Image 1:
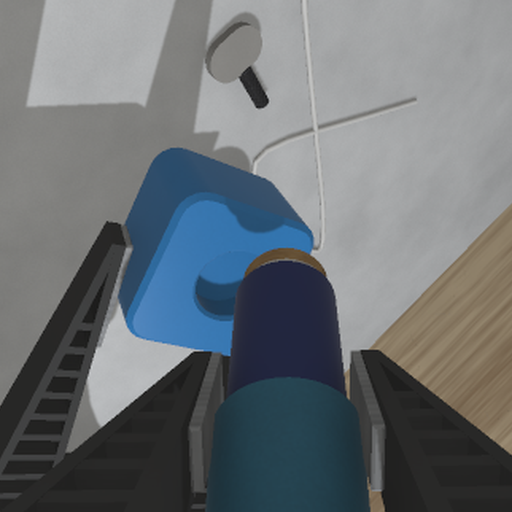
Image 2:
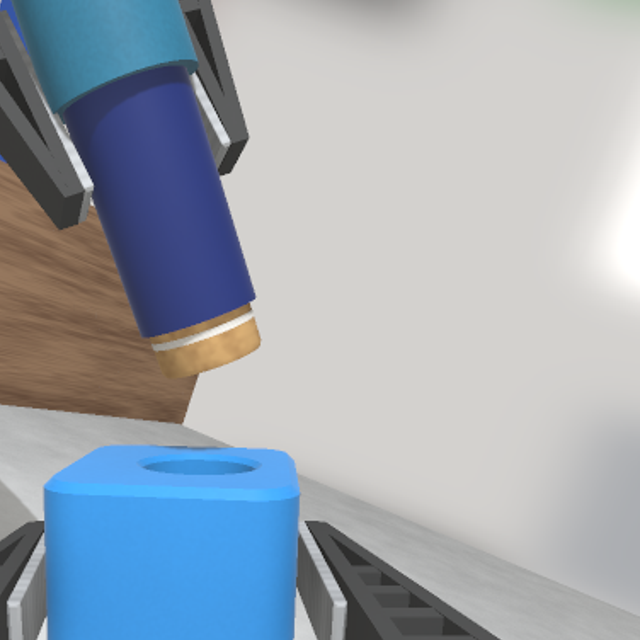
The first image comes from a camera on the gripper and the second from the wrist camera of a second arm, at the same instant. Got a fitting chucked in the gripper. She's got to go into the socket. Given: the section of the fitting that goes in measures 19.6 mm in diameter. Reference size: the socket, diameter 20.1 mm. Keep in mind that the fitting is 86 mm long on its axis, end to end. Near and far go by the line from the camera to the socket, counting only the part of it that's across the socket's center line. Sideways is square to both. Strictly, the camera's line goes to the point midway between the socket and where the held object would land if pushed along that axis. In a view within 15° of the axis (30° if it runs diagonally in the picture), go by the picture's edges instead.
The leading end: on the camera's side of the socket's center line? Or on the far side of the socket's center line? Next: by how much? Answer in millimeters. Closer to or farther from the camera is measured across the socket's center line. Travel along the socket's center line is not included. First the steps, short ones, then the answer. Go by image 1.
Image 1: leading end at (285, 281), socket at (234, 286)
Image 2: leading end at (212, 360), socket at (199, 463)
Let g be the gap along the axis, d the offset away from image 1's camera, and s the offset to the right in image 1
s ≈ 11.3 mm
In image 1 it looks 4.9 mm out along the axis: 0.62 g + 0.78 d - 0.04 s = 4.9
In image 2 it looks 19.5 mm out along the axis: 0.99 g - 0.11 d + 0.12 s = 19.5
Solving: g = 17.5 mm, d = -7.1 mm
Final answer: Camera's side, 7.1 mm

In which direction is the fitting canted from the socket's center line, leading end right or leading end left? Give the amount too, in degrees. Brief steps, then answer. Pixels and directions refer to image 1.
Leading end at (285, 281)
50 mm back along its center line: (287, 442)
If it were straight, that would be at (386, 432)
The difference has a component of 89.5 px left
At about 5.67 px/mm, that's 89.5 / 5.67 = 15.8 mm
Its rear end leans asin(15.8 / 50) = 18° that way, so its leading end points right
Final answer: Right, 18°

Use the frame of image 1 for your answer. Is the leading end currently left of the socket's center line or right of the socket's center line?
Right

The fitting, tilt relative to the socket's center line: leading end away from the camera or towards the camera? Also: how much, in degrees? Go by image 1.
Away, 10°
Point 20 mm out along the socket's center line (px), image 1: (259, 332)
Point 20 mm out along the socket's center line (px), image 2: (200, 347)
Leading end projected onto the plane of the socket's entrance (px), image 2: (210, 452)
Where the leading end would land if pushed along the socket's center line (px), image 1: (260, 244)

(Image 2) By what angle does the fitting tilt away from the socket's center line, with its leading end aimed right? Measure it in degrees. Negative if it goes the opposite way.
19

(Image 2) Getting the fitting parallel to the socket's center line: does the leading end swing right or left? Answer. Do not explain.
Left
